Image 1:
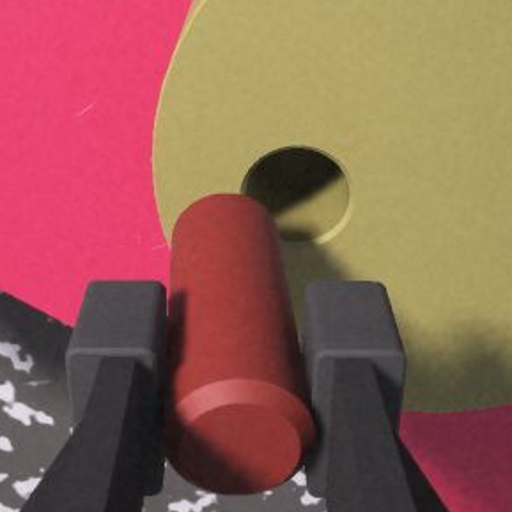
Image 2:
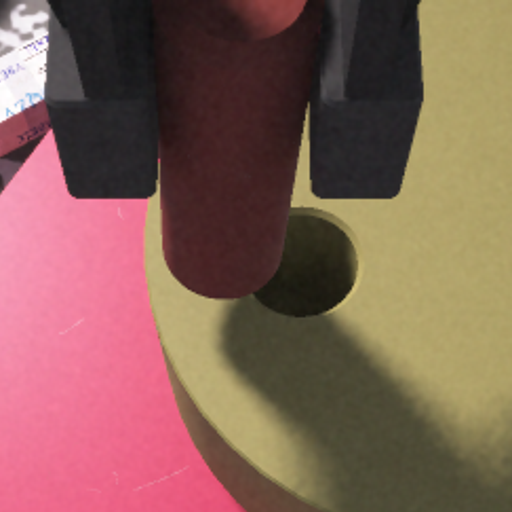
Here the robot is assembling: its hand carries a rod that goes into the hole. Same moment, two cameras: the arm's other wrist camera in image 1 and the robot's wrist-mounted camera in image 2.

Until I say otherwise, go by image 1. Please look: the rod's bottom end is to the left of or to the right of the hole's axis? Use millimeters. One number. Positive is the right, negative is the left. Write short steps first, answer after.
Tip at (225, 236), hole at (296, 198)
Gap along the axis ≈ 9.2 mm
Pushed straight in, it lands at (227, 212)
Its miss has a component of 68.5 px to the left
Scale that way ≈ 5.48 px/mm
Offset = 68.5 / 5.48 = 12.5 mm
Answer: -12.5

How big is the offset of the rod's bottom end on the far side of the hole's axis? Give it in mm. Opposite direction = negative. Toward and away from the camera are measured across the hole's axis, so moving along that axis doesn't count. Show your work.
Image 1: tip at (225, 236), hole at (296, 198)
Image 2: tip at (222, 251), hole at (300, 262)
Let g be the gap along the axis, d the offset away from image 1's camera, and s the offset to the right in image 1
s ≈ -12.5 mm
In image 1 it looks 6.0 mm out along the axis: 0.44 g + 0.89 d + 0.08 s = 6.0
In image 2 it looks 1.3 mm out along the axis: 0.5 g - 0.87 d + 0.03 s = 1.3
Solving: g = 9.2 mm, d = 3.3 mm
Answer: +3.3

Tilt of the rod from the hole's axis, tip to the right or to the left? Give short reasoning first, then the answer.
Tip at (225, 236)
50 mm back along its center line: (237, 426)
If it were straight, that would be at (203, 426)
The difference has a component of 34.6 px to the right
At about 8.0 px/mm, that's 34.6 / 8.0 = 4.3 mm
Its tail end leans asin(4.3 / 50) = 5° that way, so its tip points to the left
Answer: left

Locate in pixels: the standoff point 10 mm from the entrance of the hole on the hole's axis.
(297, 224)

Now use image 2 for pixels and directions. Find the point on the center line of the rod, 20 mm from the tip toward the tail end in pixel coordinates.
(227, 176)

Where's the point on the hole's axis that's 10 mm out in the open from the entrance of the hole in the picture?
(302, 229)

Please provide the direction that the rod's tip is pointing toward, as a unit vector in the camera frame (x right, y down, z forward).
[-0.04, 0.29, 0.96]

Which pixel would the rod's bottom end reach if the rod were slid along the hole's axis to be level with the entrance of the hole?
(225, 280)

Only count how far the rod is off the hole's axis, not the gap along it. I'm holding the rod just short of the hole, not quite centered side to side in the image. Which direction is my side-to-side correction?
Rightward.

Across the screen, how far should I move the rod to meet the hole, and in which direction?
12.6 mm to the right
